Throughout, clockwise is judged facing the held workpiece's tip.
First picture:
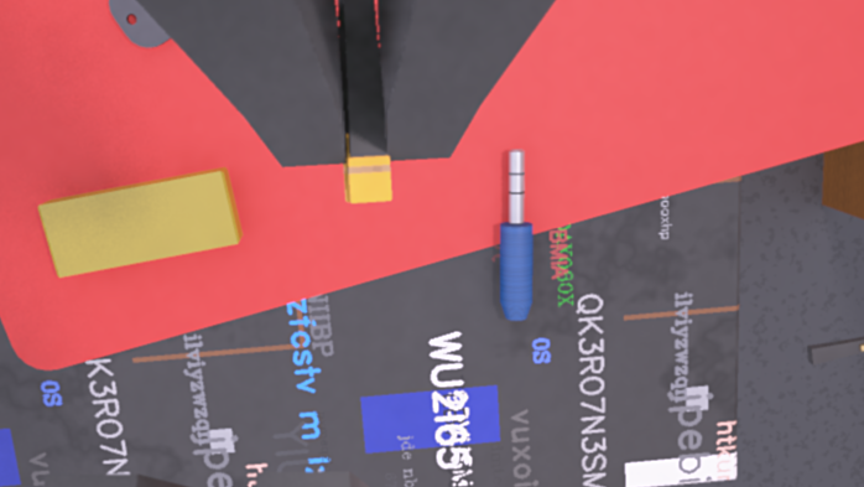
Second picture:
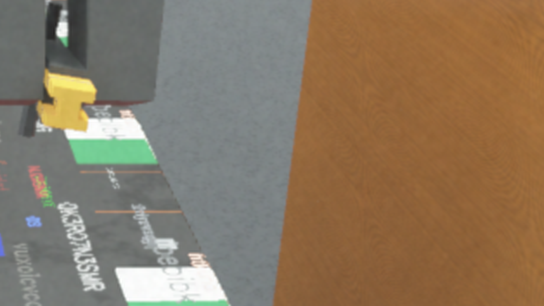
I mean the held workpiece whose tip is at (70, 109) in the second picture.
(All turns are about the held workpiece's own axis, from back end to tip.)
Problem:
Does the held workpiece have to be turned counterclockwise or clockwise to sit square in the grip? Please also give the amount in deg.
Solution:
counterclockwise, 9.0 degrees
